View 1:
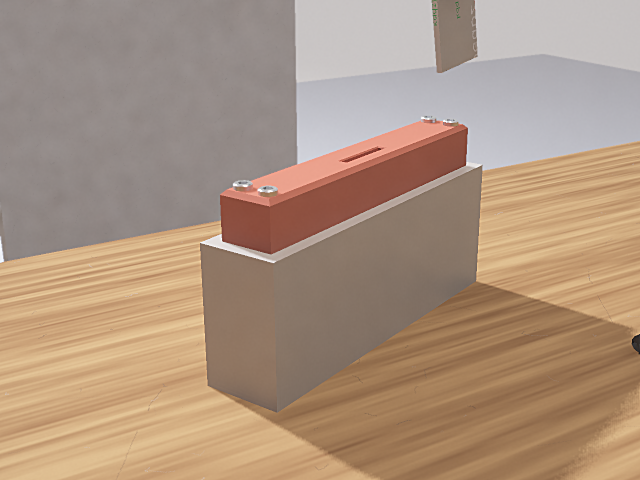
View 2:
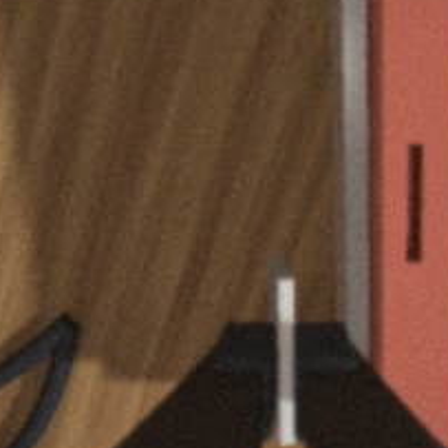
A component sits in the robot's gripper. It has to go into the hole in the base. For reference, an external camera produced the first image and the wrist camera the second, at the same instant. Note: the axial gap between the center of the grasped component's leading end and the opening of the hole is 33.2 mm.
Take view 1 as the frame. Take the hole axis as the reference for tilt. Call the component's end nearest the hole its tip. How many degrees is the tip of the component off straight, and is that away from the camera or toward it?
3°, away from the camera

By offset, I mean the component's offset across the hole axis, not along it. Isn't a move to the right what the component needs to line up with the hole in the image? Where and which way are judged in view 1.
No

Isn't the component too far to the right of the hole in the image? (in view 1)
Yes

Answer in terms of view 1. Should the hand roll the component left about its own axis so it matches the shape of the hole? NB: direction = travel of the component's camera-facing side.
no

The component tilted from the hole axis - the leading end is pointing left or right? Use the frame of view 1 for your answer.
right

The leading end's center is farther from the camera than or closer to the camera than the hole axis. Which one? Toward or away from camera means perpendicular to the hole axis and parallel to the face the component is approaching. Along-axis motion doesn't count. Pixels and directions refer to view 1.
closer

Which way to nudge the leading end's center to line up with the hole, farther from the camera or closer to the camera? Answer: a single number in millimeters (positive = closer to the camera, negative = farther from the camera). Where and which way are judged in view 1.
-3.1
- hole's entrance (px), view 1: (362, 154)
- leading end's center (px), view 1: (457, 64)
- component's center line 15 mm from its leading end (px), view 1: (455, 20)
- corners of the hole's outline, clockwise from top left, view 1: (339, 160), (378, 146), (384, 147), (346, 162)
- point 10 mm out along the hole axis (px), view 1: (363, 127)
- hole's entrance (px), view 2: (414, 204)
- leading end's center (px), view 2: (274, 320)
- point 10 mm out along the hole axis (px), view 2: (421, 212)
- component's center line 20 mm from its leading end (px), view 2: (281, 345)
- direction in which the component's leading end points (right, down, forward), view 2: [-0.08, -0.22, 0.97]
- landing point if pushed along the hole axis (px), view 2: (277, 275)
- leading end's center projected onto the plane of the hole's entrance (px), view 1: (453, 158)

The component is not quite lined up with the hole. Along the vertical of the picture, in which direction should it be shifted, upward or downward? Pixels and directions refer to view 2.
Upward

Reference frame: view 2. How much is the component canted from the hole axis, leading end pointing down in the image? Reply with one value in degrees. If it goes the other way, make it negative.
6
